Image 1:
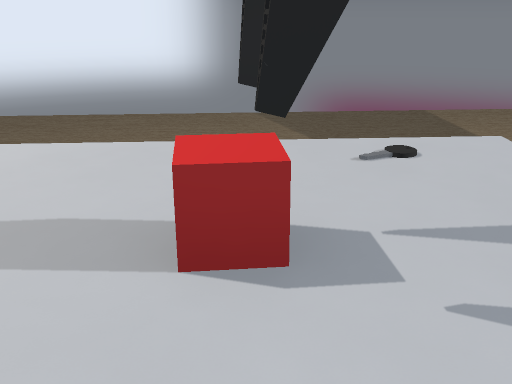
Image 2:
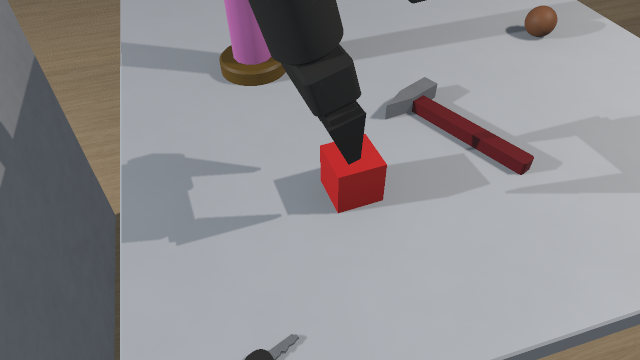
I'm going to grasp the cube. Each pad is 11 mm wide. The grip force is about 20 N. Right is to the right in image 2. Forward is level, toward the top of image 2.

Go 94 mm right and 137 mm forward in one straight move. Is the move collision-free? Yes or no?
Yes
